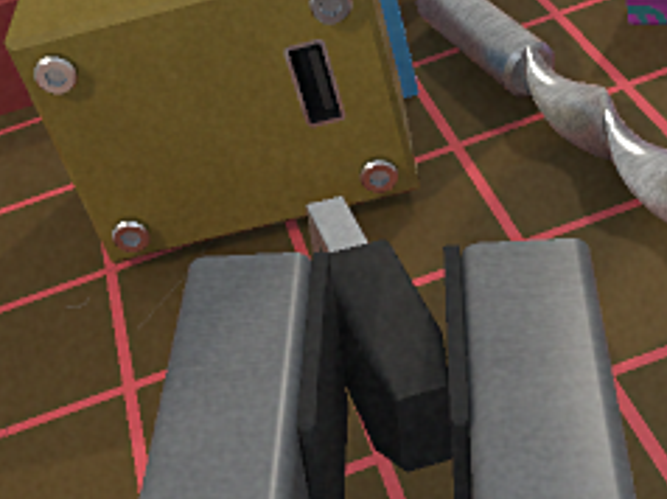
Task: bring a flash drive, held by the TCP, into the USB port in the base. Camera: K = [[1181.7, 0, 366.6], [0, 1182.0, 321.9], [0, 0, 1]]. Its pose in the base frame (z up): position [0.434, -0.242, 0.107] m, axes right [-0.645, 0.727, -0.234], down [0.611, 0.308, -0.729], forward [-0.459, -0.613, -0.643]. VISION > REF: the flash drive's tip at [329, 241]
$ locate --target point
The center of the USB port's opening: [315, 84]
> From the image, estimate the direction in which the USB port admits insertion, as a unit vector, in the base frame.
[-0.70, -0.72, 0.00]

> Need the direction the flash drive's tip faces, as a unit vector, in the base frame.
[-0.51, -0.86, 0.00]

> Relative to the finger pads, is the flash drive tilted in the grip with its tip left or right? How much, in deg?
19° left

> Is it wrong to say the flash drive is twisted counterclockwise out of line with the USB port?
Yes

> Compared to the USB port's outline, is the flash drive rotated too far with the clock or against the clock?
with

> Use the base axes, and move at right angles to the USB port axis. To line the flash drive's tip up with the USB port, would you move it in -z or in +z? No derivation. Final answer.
+z

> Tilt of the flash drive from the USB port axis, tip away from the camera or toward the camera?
away

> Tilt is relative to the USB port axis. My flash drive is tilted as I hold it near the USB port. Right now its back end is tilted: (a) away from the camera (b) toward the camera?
b

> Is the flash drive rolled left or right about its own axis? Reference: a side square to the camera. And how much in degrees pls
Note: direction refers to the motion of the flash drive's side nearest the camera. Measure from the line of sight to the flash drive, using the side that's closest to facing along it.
16° right

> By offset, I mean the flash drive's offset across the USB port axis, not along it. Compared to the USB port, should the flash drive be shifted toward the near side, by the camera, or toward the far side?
Toward the near side, 1.2 mm.

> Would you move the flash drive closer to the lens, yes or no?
Yes
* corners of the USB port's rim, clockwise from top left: [287, 50], [320, 42], [342, 116], [310, 124]
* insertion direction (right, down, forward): [-0.07, -0.65, 0.76]
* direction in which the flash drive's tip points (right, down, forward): [-0.29, -0.58, 0.76]
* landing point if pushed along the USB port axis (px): [317, 91]
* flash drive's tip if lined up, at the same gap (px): [327, 233]
